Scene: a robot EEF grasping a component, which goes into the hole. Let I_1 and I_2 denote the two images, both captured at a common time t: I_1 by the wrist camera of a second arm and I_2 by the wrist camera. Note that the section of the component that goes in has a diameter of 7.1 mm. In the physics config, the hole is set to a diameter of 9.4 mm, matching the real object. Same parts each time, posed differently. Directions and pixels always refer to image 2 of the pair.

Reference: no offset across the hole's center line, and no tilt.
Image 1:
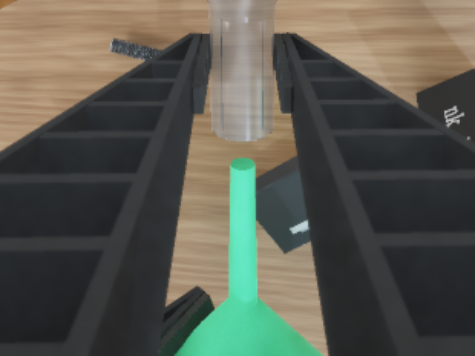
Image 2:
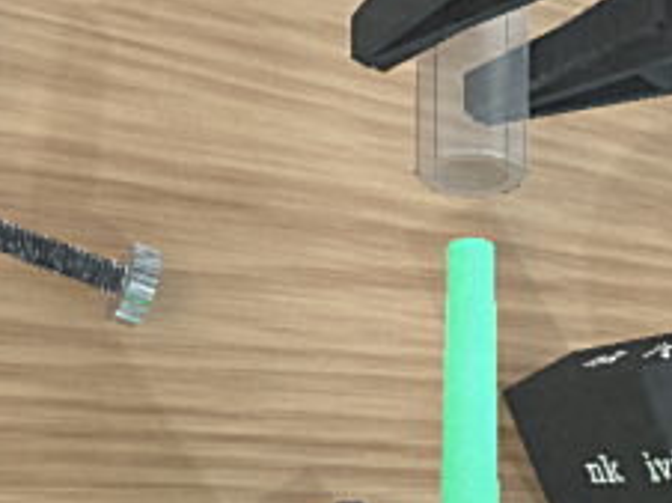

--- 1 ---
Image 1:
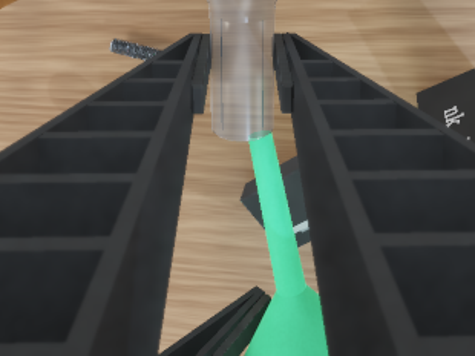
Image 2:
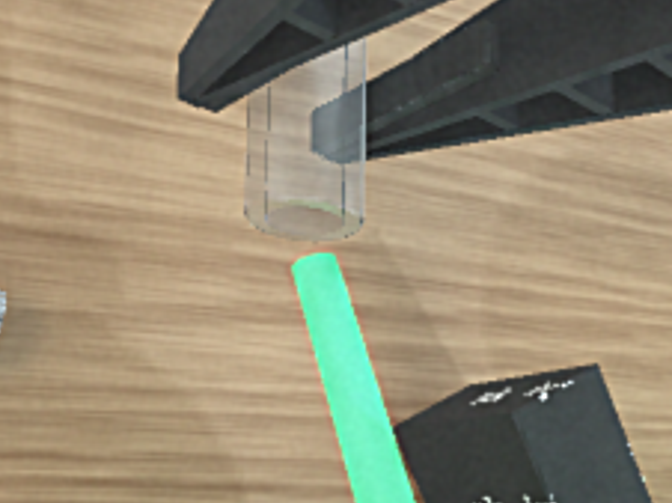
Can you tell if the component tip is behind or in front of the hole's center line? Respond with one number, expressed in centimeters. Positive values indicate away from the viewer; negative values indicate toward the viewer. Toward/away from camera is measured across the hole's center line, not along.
+0.50

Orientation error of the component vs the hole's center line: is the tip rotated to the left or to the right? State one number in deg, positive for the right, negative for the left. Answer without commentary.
-17

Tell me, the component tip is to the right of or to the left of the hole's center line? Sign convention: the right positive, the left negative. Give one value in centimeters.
+0.13

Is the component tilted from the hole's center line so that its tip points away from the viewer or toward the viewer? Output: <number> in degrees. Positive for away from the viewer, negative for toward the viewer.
+3
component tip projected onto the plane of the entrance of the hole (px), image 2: [314, 237]
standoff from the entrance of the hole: 0.33 cm

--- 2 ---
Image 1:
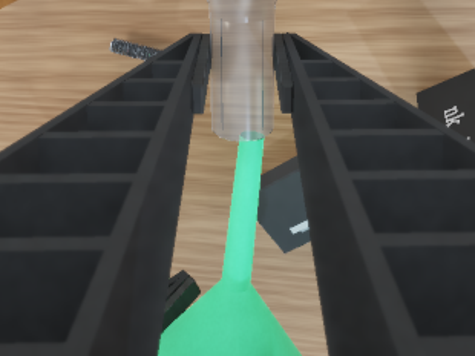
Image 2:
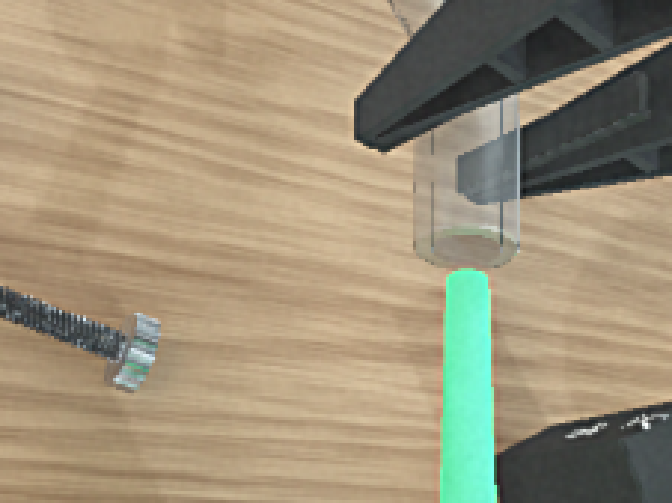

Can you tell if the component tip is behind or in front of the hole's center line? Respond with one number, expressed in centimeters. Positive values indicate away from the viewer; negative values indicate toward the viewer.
+0.30

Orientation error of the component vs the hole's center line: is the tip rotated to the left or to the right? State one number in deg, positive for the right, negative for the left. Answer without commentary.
0

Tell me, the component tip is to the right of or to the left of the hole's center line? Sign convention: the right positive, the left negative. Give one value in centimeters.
+0.01

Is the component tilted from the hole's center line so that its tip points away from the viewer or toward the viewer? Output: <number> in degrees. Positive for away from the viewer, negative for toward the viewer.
+9
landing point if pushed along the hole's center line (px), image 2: [467, 259]
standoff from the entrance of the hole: 0.30 cm

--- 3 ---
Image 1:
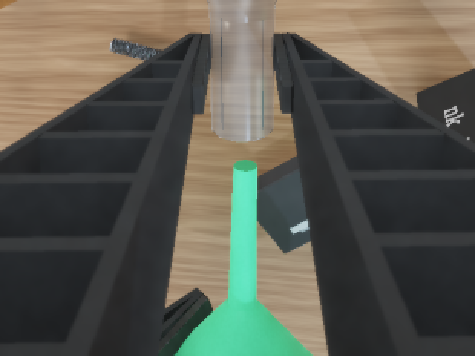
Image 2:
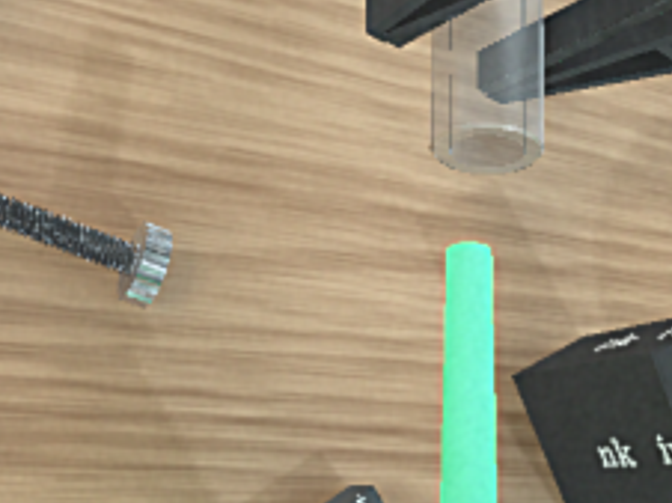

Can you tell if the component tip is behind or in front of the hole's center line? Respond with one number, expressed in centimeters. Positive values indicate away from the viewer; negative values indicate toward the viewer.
+0.30

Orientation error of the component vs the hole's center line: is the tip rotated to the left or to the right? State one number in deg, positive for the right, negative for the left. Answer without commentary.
0

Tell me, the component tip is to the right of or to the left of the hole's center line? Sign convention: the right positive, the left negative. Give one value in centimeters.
-0.22

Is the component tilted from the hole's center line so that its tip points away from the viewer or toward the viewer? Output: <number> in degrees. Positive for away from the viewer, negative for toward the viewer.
+2
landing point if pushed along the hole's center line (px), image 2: [469, 162]
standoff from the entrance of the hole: 1.17 cm

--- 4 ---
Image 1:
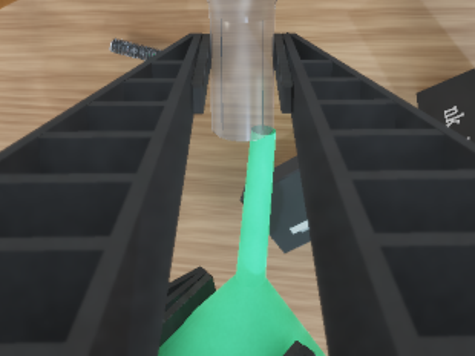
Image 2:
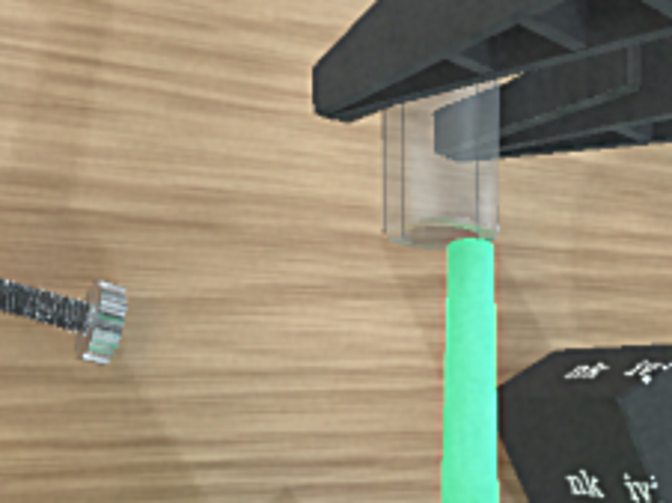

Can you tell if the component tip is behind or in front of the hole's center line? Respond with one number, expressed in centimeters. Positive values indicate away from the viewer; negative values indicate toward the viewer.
+0.31

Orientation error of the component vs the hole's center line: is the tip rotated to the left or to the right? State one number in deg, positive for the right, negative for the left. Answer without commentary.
+1

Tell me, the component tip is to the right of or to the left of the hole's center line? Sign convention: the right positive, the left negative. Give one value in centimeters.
+0.37

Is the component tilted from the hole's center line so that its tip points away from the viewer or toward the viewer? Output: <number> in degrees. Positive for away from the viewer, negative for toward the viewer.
+6
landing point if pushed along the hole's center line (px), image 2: [470, 243]
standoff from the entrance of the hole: 0.04 cm

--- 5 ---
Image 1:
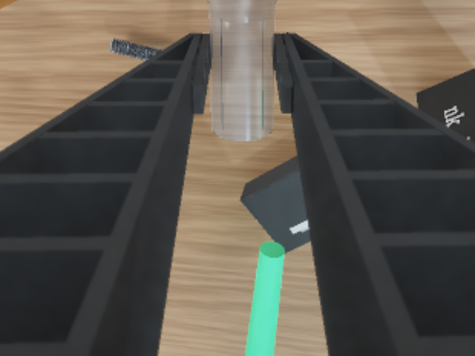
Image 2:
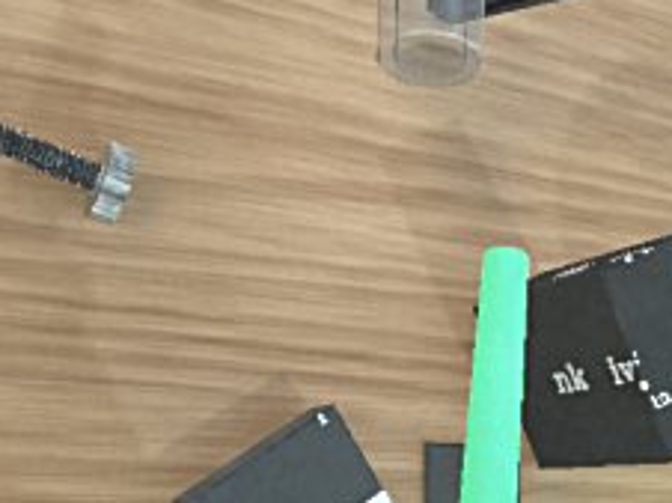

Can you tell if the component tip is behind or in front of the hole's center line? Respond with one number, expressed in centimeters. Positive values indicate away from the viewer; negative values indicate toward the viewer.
-0.04

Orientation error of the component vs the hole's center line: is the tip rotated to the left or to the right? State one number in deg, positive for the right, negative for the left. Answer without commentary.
+4

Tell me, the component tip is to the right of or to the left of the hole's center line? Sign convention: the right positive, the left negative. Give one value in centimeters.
+0.99

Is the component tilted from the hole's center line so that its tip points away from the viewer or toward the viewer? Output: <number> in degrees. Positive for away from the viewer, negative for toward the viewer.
+4
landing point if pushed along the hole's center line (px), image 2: [506, 62]
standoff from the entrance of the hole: 2.63 cm
